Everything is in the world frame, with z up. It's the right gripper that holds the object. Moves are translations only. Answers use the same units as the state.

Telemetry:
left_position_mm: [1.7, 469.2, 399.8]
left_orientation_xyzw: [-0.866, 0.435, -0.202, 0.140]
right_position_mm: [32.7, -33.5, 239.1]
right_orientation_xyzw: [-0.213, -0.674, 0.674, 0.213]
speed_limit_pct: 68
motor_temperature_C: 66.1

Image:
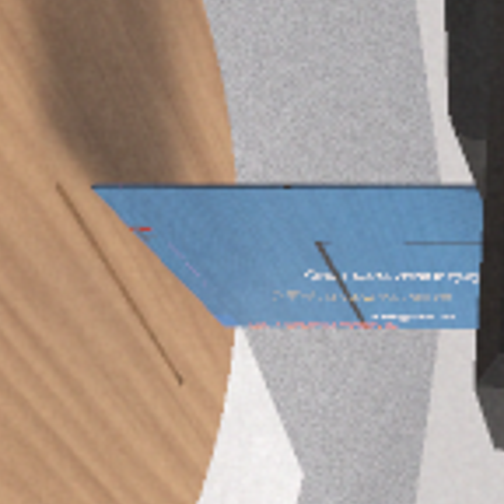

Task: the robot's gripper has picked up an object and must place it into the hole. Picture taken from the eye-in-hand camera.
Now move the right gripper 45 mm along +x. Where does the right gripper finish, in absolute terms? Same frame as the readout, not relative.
[77.7, -33.5, 239.1]
